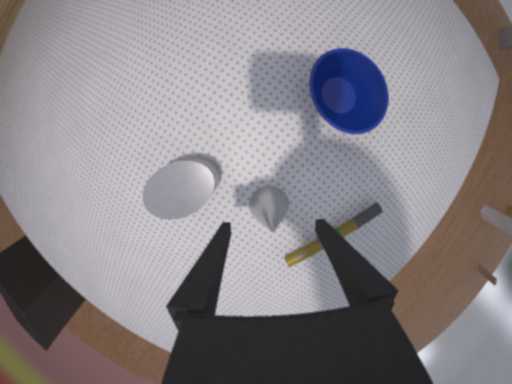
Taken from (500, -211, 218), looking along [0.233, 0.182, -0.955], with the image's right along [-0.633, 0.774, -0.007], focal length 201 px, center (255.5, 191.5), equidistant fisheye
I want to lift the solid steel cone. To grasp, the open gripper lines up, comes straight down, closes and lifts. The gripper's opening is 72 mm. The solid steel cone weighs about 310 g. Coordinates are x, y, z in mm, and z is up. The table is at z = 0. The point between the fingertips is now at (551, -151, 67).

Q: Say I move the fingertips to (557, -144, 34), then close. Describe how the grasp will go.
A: It's held firmly, and lifts cleanly.

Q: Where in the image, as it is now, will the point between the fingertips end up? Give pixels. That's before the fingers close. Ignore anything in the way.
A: (272, 219)

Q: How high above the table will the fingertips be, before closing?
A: 34 mm

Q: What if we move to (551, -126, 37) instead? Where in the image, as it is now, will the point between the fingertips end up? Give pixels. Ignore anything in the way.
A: (289, 226)

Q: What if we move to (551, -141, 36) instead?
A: (279, 218)
